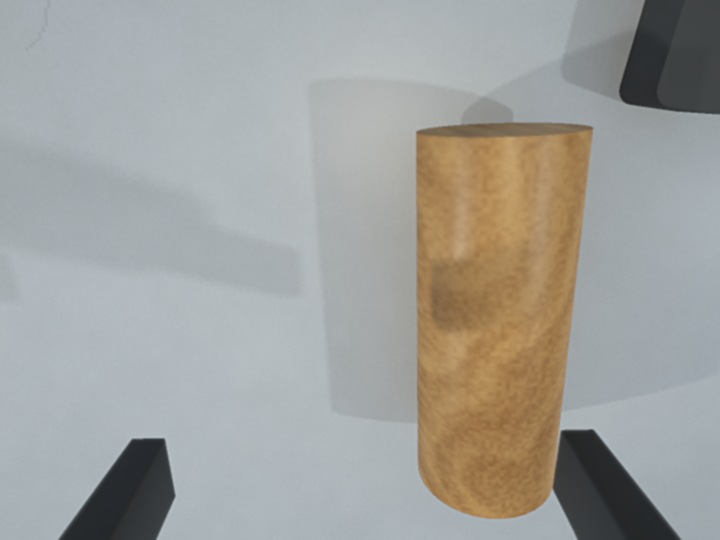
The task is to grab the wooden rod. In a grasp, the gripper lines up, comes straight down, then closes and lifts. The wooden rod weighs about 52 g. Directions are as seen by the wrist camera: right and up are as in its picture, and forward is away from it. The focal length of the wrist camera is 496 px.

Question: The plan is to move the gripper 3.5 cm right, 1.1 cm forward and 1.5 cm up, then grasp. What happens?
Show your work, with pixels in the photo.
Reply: Open fingertips: [368, 370] and [710, 363]
Their height above the table: 4.1 cm
Way in: clear.
Between the pads: nothing. They close 0.6 cm short of it.
Answer: The fingers miss it, and close on air.

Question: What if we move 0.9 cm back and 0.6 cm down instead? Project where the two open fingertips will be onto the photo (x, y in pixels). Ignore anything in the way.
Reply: [146, 528] and [578, 519]

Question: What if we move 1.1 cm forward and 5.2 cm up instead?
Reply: [191, 179] and [534, 173]

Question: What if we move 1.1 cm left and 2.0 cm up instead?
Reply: [107, 351] and [493, 343]

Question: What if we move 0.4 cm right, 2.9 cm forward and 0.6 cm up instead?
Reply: [235, 390] and [524, 385]

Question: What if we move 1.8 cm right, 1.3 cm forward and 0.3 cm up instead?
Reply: [285, 429] and [620, 422]

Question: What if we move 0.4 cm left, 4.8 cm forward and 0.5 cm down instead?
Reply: [223, 416] and [469, 411]
